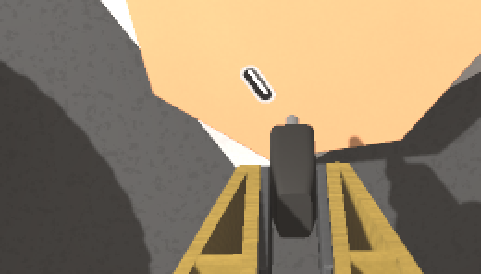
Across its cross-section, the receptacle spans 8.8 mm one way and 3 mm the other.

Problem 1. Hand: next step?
Roll the held connector 31° counterclockwise, as seen from its rear end. Move the held connector 7.0 mm left and 2.4 mm to the far side. Then push it straight in.

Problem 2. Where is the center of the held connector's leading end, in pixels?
(292, 132)

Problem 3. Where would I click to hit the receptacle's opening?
(258, 84)

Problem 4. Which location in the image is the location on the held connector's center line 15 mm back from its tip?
(293, 177)

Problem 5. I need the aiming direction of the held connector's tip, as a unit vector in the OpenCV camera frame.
[0.00, -0.55, 0.83]

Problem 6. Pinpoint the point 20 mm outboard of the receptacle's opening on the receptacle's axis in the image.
(256, 134)

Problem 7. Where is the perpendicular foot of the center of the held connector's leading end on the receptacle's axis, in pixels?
(256, 142)

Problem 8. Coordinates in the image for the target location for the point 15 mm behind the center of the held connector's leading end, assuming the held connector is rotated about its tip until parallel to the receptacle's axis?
(293, 177)

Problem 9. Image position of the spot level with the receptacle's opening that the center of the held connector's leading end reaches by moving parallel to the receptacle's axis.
(290, 75)
